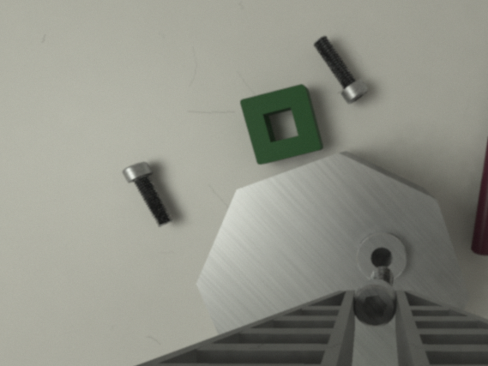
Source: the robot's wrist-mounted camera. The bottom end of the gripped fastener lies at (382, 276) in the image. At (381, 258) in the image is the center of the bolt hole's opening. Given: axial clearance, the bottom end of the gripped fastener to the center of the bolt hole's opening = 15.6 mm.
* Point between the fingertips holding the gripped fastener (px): (375, 309)
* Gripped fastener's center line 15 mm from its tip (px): (378, 293)
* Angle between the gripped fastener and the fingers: 6°
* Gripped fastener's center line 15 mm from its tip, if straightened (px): (383, 297)
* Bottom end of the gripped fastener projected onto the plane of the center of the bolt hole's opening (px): (381, 260)
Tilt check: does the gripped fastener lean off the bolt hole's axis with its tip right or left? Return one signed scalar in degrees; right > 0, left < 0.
5
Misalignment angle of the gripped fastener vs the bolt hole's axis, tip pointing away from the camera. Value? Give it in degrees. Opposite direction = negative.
4
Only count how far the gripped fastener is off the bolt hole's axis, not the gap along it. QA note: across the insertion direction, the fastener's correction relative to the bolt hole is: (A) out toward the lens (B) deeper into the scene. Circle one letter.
A
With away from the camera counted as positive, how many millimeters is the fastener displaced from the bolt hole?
0.8 mm
